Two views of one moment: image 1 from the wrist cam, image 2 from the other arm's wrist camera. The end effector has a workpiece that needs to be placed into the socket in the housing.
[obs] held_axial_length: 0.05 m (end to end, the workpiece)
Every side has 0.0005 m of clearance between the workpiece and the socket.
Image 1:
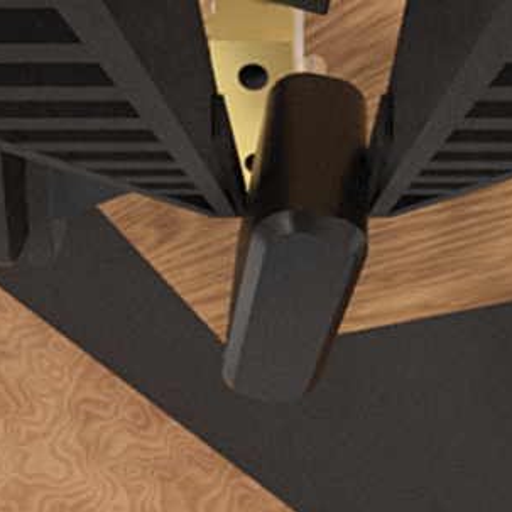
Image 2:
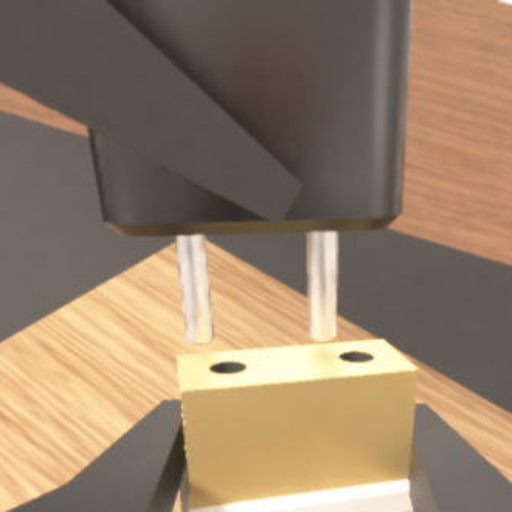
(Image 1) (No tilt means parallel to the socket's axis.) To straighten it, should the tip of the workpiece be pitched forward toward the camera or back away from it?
The tip should be pitched forward toward the camera.
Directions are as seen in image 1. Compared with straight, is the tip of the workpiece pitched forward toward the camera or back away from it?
The tip is pitched back away from the camera.
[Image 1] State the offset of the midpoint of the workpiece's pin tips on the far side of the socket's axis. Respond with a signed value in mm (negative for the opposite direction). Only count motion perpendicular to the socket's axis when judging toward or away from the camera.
-3.7
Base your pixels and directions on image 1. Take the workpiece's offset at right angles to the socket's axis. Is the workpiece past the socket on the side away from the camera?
No
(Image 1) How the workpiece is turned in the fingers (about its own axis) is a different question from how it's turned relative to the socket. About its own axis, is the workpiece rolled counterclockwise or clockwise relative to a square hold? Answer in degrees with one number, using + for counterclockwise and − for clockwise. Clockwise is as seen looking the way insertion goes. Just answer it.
-12
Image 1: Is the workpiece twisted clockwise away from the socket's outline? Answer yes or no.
Yes
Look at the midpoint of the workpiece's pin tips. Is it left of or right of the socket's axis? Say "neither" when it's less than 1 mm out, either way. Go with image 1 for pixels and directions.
right
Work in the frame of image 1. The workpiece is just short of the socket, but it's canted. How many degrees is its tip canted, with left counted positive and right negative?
-2°
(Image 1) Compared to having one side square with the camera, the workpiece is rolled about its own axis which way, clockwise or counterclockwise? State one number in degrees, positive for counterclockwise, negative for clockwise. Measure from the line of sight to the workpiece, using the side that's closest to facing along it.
-9
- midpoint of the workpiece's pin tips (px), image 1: [301, 112]
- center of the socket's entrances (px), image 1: [255, 122]
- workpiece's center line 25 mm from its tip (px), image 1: [295, 208]
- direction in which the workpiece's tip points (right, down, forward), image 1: [0.04, -0.82, 0.57]
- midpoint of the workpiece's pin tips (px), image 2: [262, 339]
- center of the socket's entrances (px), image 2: [293, 362]
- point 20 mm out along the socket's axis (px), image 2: [293, 218]
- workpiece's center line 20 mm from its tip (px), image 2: [254, 205]
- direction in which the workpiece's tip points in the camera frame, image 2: [0.02, 0.90, 0.43]
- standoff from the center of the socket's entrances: 1.0 mm
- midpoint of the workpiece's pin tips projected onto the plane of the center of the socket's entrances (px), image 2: [262, 345]
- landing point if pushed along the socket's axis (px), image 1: [301, 108]
